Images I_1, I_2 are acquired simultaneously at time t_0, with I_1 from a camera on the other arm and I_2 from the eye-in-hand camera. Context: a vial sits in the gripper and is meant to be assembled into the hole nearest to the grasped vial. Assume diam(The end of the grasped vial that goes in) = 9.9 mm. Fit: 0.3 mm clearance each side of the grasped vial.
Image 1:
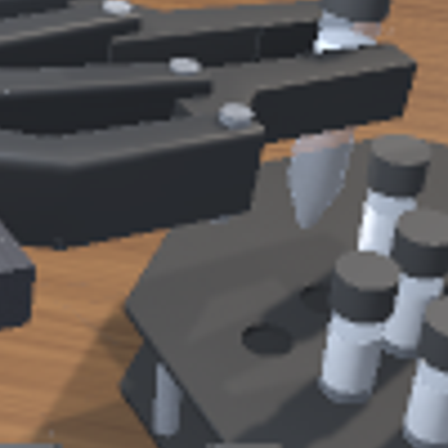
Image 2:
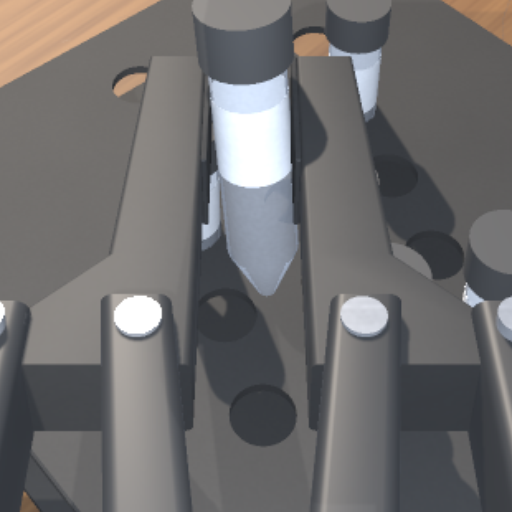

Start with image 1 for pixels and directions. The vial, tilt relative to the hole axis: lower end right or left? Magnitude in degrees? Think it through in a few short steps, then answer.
Lower end at (305, 225)
30 mm back along its center line: (339, 71)
If it were straight, that would be at (326, 80)
The difference has a component of 11.7 px right
At about 5.82 px/mm, that's 11.7 / 5.82 = 2.0 mm
Its tail end leans asin(2.0 / 30) = 4° that way, so its lower end points left
Final answer: Left, 4°
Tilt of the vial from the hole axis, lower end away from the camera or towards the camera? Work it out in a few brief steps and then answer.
If it were straight, the vial would be seen about 56° from end-on
It's seen about 64° from end-on
Its tail end leans 64 - 56 = 8° away from the camera, so its lower end points towards the camera
Final answer: Towards
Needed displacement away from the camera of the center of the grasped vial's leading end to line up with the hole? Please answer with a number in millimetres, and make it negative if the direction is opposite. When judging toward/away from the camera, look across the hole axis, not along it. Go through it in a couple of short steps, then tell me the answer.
Image 1: lower end at (305, 225), hole at (267, 340)
Image 2: lower end at (266, 289), hole at (263, 414)
Let g be the gap along the axis, d the offset away from image 1's camera, and s the offset to the right in image 1
s ≈ 3.9 mm
In image 1 it looks 22.0 mm out along the axis: 0.78 g + 0.62 d - 0.01 s = 22.0
In image 2 it looks 0.3 mm across the axis (right is positive): -0.8 d + 0.6 s = 0.3
Solving: g = 26.2 mm, d = 2.6 mm
Final answer: -2.6
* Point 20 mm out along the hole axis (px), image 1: (279, 257)
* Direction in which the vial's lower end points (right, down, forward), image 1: [-0.13, 0.82, 0.56]
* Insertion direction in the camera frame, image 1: [-0.04, 0.75, 0.67]
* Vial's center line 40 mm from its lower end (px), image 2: (246, 62)
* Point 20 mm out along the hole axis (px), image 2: (264, 342)
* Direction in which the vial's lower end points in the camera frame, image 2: [0.07, 0.83, 0.55]
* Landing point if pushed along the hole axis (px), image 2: (265, 387)
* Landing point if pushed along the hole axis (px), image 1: (288, 334)
